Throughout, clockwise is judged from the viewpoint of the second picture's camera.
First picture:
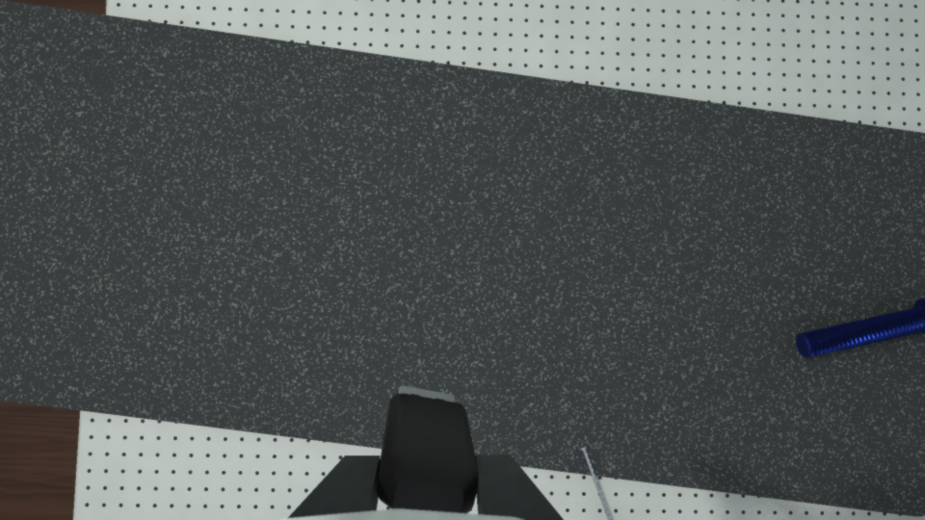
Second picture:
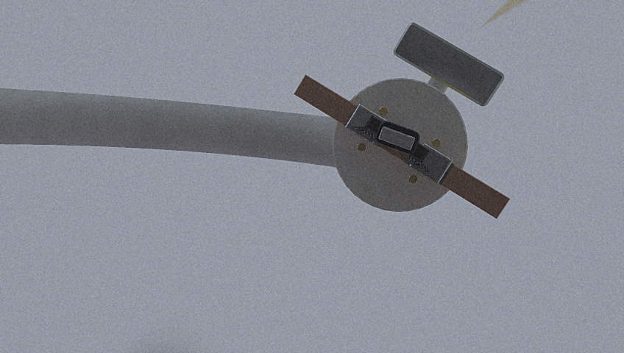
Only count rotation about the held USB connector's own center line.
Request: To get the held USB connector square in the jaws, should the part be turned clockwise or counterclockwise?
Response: clockwise
